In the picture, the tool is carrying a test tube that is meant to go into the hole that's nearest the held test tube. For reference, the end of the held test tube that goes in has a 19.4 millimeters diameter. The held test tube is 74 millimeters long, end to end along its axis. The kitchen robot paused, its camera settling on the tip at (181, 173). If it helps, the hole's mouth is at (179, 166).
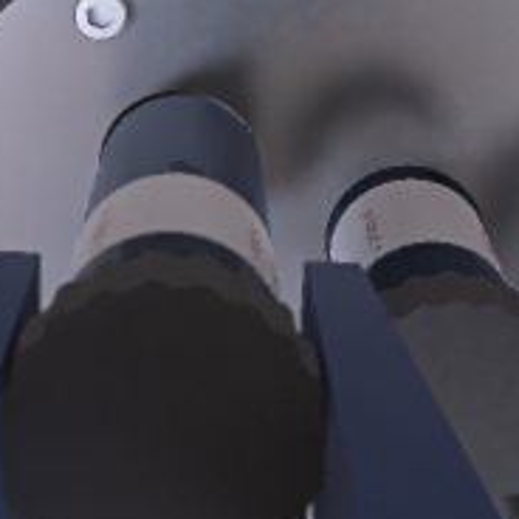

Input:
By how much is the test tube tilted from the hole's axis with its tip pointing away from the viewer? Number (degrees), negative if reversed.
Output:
7
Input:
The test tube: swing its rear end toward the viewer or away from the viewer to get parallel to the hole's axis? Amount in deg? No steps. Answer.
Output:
7 degrees away
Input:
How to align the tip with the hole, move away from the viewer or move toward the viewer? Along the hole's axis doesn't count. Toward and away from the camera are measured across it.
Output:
away
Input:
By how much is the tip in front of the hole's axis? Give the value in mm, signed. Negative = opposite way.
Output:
2
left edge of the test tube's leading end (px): (108, 169)
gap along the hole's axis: 8 mm
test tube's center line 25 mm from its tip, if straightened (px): (176, 262)
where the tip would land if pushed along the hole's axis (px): (182, 148)
